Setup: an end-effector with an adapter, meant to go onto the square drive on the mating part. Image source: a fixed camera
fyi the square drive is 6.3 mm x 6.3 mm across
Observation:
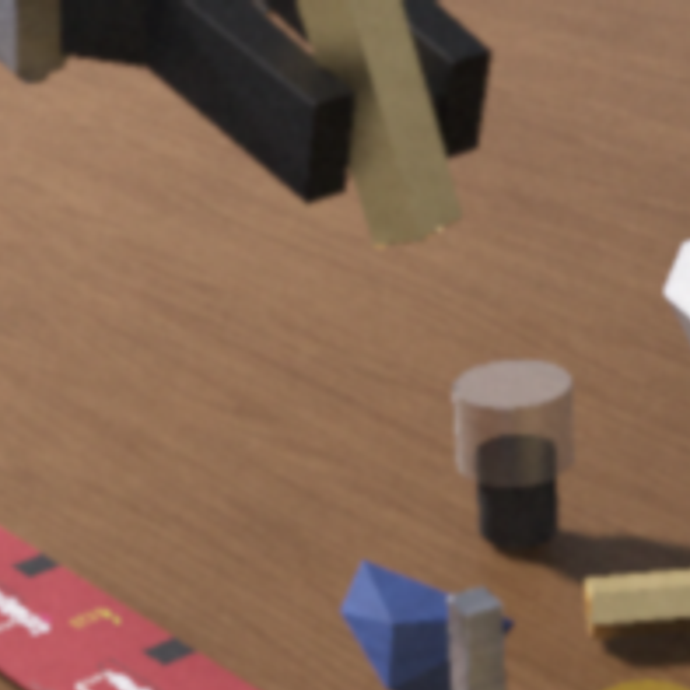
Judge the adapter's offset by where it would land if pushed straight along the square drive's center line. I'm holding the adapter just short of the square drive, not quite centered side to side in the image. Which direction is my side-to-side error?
Leftward.

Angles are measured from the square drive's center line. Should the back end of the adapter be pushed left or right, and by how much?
Right, 13°

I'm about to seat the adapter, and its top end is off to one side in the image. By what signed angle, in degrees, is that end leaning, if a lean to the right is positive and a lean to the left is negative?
-13°

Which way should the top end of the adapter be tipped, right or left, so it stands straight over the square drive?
It should be tipped right.

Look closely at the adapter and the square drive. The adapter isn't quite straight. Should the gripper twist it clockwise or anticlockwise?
clockwise

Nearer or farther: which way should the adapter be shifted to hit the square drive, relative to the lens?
Farther

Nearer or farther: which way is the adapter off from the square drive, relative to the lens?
Nearer

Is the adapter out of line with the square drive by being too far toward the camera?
Yes
